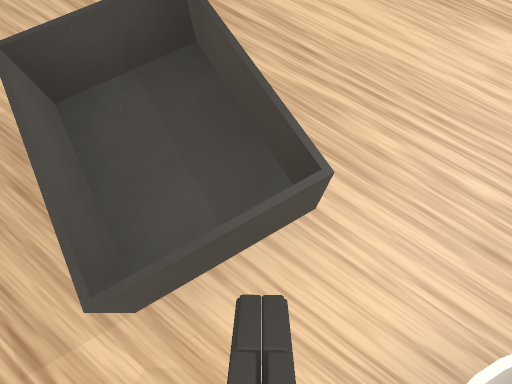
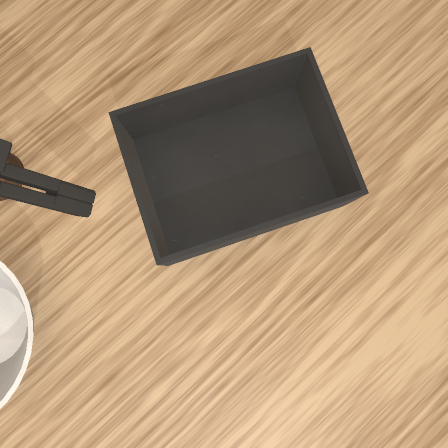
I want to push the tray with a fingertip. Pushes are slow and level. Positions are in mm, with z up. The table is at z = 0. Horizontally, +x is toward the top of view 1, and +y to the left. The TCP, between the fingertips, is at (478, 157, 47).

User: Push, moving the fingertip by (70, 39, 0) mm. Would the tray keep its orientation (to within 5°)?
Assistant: Yes.

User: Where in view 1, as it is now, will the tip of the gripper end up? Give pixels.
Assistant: (177, 159)

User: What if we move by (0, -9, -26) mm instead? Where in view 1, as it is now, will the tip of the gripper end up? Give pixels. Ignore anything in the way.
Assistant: (281, 316)

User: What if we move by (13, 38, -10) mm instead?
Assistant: (174, 284)

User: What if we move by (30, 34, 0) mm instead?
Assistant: (180, 241)

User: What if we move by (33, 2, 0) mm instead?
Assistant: (255, 233)

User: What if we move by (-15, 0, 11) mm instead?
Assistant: (262, 366)
